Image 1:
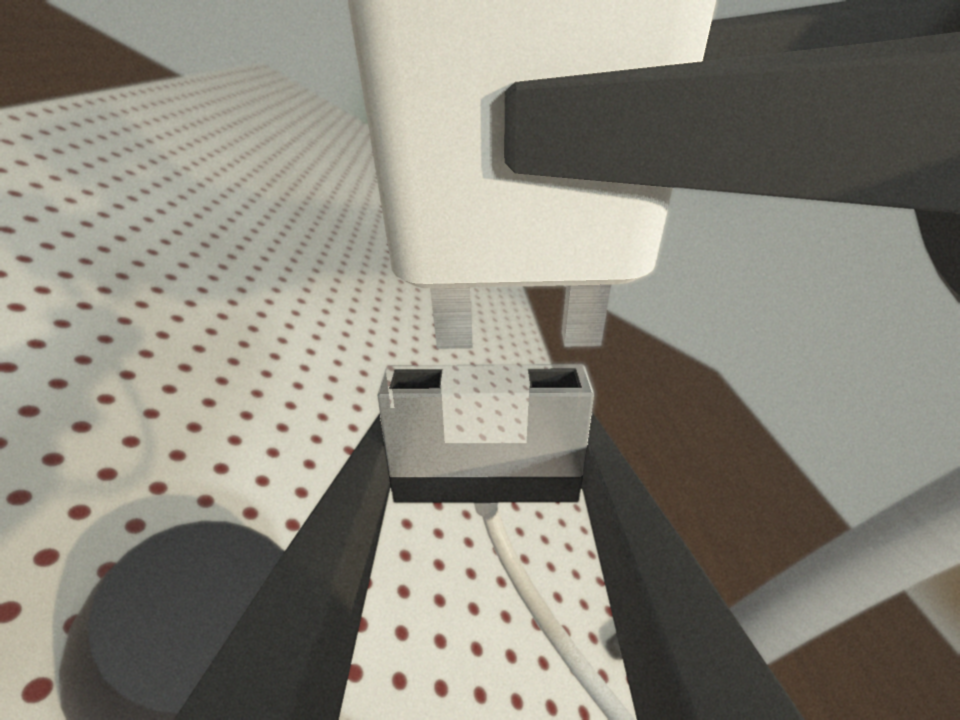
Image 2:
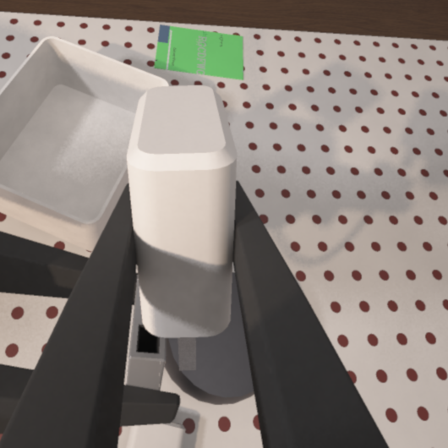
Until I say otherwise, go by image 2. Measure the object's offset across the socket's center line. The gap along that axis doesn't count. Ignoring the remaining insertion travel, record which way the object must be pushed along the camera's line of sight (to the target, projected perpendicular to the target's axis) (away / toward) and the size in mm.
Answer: Away, 5 mm
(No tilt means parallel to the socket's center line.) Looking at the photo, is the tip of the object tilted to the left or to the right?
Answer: To the right.
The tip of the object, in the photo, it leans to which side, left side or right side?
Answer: right
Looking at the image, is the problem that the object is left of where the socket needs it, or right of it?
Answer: It's right of it.
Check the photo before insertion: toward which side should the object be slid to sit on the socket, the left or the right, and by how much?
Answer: The left, 10 mm
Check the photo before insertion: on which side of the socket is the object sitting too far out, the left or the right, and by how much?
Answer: The right, 10 mm
